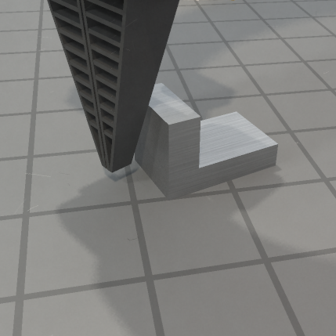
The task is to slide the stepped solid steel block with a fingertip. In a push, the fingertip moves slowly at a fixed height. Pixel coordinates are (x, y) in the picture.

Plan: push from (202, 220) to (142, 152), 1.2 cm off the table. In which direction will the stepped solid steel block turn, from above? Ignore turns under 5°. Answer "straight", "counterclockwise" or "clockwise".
clockwise
